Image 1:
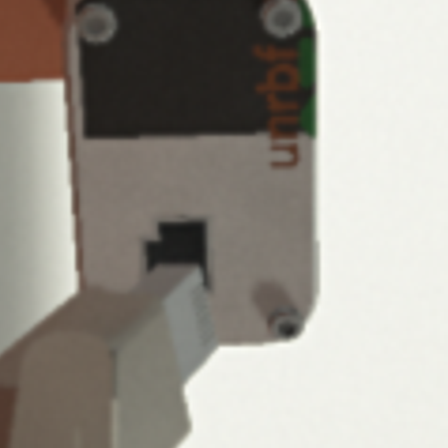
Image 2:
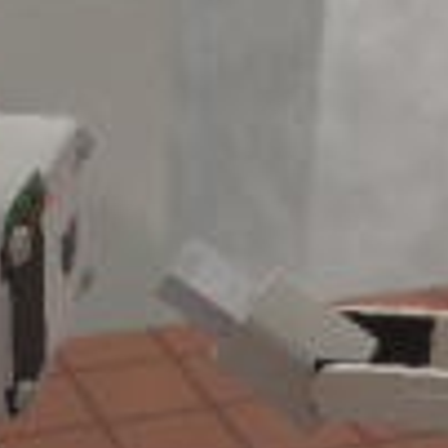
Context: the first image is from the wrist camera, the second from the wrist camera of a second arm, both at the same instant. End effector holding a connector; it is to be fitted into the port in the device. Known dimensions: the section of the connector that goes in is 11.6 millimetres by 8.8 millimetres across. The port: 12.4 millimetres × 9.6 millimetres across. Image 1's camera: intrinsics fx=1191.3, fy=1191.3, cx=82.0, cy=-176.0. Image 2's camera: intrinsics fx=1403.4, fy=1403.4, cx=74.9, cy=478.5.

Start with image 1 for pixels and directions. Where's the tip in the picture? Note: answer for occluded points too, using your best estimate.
(189, 305)
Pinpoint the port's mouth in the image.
(183, 255)
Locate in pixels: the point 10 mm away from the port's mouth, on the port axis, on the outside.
(186, 297)
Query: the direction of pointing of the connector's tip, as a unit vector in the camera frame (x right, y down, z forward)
[0.55, -0.13, 0.82]
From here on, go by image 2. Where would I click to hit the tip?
(173, 265)
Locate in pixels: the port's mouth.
(69, 244)
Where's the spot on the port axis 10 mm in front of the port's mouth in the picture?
(121, 248)
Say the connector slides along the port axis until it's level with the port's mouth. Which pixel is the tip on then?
(61, 258)
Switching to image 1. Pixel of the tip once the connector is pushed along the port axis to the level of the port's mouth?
(182, 217)
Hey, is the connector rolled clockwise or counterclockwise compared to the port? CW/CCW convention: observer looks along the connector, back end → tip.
counterclockwise
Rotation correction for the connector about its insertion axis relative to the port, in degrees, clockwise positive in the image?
+14
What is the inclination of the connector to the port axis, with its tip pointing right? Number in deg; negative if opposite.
31
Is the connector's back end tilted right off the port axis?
no
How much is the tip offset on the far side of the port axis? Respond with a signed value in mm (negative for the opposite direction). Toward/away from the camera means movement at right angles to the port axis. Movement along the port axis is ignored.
-6.9
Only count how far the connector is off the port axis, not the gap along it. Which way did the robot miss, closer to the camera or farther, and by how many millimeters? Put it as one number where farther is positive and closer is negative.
-6.9 mm
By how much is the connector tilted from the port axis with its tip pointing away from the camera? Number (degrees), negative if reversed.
9
